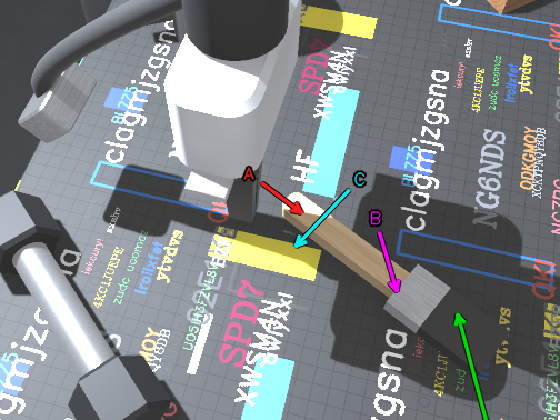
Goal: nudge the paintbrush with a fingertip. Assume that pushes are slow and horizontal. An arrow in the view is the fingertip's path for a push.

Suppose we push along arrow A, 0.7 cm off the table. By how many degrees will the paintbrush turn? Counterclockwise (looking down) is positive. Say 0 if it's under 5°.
0
